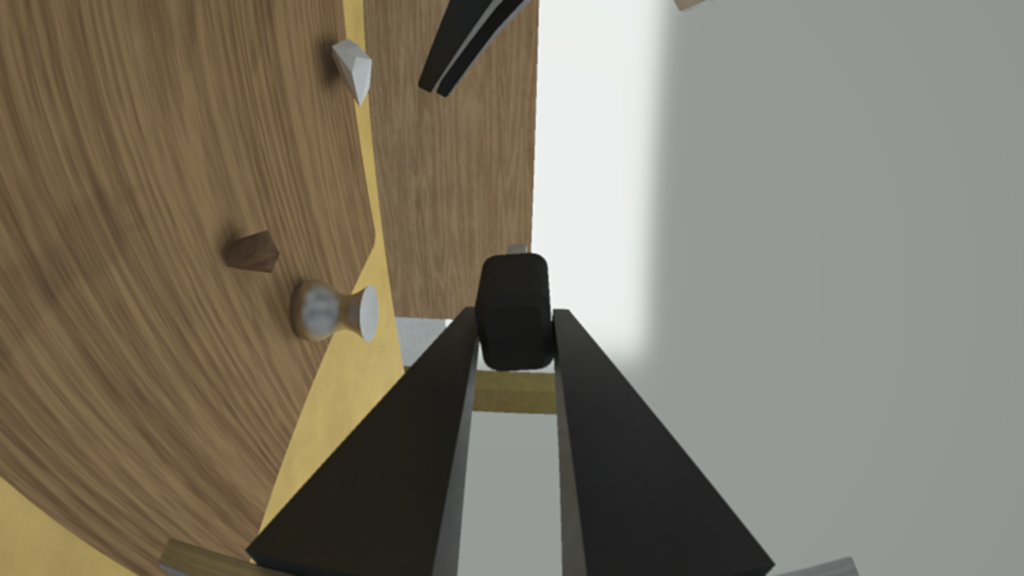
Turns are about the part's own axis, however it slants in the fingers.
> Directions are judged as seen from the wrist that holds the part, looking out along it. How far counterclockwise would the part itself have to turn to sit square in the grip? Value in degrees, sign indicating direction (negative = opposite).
-7
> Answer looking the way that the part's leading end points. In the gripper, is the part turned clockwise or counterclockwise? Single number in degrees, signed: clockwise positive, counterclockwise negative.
-7
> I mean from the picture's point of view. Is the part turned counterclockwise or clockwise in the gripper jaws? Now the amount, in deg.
counterclockwise, 7°
